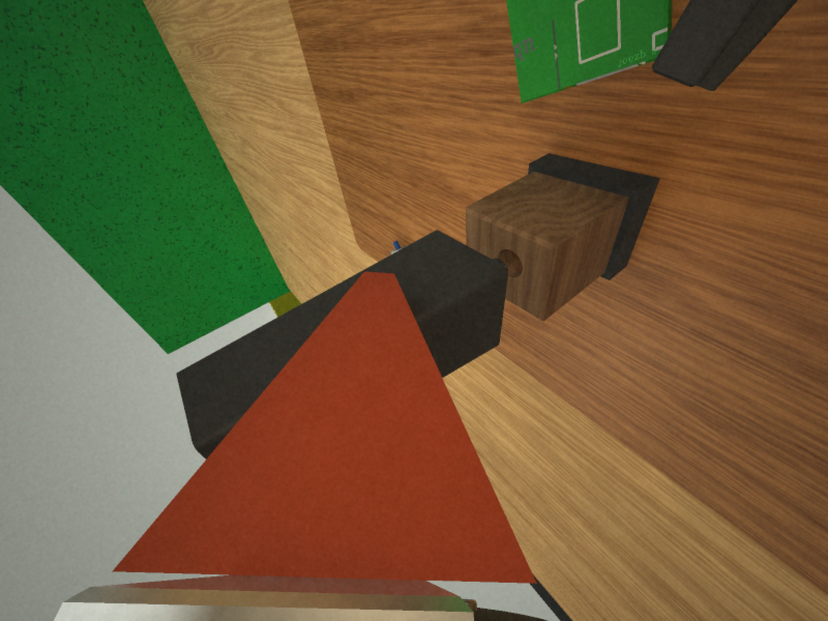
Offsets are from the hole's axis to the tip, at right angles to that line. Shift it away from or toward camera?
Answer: Toward
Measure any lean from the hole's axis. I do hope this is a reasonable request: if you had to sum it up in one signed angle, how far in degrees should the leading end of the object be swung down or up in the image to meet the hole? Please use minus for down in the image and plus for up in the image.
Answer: +3°
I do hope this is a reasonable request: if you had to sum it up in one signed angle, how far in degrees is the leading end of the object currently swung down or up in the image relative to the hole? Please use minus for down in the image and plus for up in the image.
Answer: -3°
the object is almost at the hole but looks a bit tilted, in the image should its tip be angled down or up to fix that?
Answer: its tip should be angled up.
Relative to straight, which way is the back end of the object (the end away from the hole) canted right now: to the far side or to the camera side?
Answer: Camera side
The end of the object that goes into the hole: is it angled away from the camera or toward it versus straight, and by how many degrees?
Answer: Away from the camera, 2°
